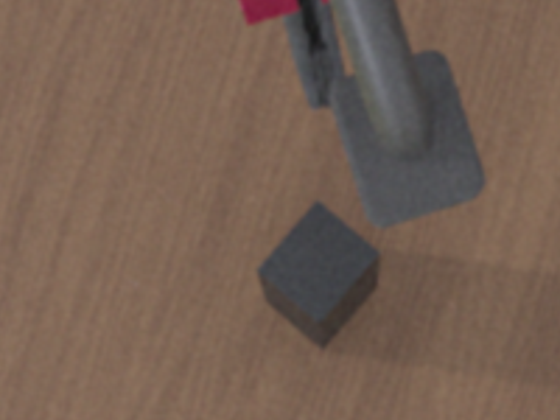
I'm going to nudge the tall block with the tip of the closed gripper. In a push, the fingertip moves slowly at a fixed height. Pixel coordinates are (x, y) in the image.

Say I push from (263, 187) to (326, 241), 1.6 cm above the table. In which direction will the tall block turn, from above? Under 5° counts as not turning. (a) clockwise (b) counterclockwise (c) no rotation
a
